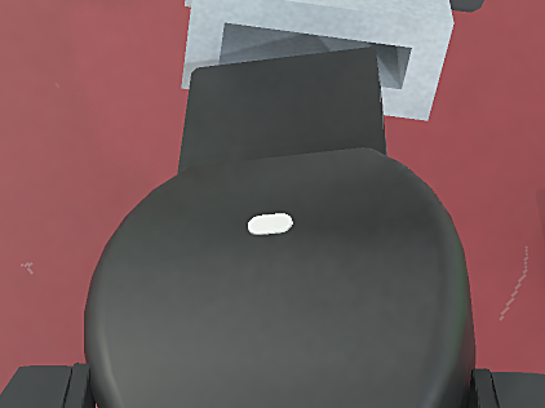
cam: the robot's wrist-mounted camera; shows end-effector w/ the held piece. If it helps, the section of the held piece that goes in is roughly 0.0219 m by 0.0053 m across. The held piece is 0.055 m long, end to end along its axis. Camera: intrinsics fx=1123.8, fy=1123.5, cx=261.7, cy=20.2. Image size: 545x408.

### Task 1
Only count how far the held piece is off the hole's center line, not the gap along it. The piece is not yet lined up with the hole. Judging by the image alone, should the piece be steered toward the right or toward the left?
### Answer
Toward the right
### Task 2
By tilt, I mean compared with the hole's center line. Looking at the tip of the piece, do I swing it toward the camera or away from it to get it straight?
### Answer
Away
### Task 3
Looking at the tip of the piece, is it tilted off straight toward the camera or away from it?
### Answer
Toward
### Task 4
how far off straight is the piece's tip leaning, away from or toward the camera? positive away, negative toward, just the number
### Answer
-2°
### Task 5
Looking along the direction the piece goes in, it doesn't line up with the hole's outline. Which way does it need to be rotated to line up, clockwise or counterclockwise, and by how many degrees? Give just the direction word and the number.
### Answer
clockwise 17
